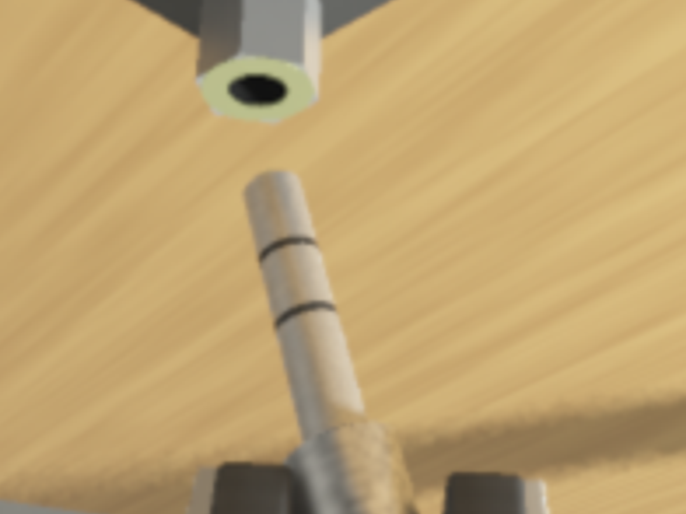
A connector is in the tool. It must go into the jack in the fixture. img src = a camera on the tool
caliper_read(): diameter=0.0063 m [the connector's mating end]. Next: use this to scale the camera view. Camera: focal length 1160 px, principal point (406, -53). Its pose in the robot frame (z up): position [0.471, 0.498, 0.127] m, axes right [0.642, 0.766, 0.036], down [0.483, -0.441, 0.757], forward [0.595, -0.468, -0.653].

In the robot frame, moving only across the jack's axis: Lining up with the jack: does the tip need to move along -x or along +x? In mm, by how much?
2 mm -x
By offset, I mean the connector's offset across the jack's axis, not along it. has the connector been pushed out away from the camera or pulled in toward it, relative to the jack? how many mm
pushed out away from the camera, 2 mm
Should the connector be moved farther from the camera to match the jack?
No
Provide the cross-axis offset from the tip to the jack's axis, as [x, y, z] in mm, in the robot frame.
[-2.4, -0.1, 0.0]
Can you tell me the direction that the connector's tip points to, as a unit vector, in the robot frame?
[-0.14, -0.22, -0.97]
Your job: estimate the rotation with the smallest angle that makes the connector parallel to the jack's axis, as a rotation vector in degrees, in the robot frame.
[13, -8, 0]
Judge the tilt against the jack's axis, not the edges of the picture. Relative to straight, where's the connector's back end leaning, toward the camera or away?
It's leaning toward the camera.
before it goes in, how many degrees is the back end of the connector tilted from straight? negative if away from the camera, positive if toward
+4°
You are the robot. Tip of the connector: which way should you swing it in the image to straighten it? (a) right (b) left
a
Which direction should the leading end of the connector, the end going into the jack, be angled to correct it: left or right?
right
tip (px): (269, 180)
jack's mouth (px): (257, 90)
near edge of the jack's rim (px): (258, 72)
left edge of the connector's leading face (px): (249, 184)
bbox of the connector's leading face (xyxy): [249, 168, 288, 192]
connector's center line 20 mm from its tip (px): (313, 349)
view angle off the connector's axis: 58°
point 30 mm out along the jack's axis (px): (243, 347)
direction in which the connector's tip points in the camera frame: [-0.29, -0.70, 0.65]
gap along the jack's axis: 11 mm
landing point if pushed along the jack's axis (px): (272, 98)
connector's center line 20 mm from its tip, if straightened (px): (260, 361)
